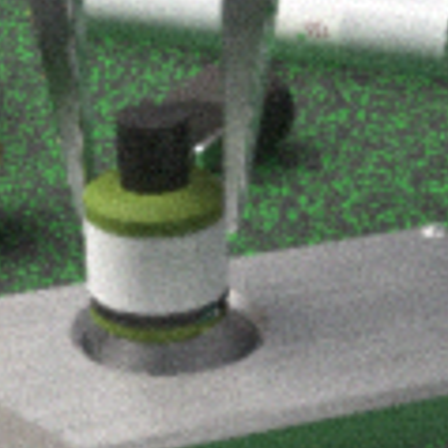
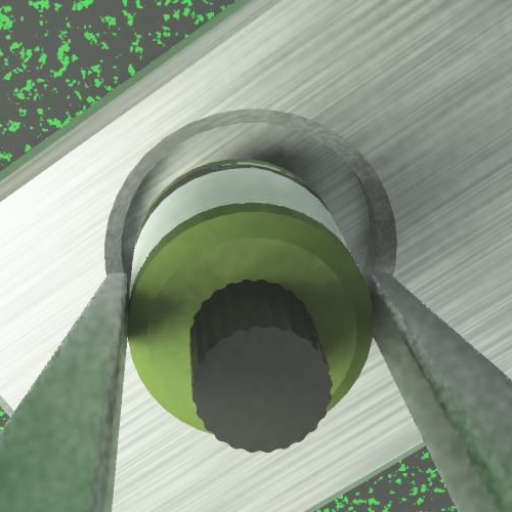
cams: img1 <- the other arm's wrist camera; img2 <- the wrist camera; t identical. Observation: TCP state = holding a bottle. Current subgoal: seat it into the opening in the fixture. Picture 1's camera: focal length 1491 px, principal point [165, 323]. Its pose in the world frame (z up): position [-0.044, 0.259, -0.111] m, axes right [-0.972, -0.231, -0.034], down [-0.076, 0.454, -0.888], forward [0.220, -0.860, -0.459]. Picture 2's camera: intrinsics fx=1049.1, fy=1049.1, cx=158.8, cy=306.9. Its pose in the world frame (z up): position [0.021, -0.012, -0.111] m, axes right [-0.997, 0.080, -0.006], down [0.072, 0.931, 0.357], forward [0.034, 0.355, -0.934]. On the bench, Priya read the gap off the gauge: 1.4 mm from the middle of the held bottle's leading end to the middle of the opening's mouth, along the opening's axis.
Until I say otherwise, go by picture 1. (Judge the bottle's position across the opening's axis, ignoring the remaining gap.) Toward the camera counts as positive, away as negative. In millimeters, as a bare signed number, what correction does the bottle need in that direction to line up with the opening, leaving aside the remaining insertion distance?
1.1
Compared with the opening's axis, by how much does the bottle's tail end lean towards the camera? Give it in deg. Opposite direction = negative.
0
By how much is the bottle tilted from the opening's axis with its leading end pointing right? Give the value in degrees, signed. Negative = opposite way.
0
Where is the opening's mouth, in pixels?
[169, 326]
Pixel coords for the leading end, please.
[160, 317]
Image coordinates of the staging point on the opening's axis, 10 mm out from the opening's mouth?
[167, 276]
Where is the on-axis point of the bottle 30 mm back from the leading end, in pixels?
[153, 160]
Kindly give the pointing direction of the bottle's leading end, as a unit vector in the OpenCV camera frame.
[0.04, 0.89, 0.46]
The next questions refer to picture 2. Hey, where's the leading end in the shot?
[235, 254]
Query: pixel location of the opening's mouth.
[250, 255]
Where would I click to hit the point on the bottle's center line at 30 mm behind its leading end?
[255, 353]
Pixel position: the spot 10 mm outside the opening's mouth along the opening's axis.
[256, 282]
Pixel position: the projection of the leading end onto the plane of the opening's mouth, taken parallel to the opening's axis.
[234, 251]
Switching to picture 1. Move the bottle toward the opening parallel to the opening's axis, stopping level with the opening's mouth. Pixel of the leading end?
[160, 324]
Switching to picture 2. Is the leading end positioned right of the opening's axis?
No
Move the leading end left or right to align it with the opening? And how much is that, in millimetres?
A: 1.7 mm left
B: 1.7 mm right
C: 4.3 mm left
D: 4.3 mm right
B
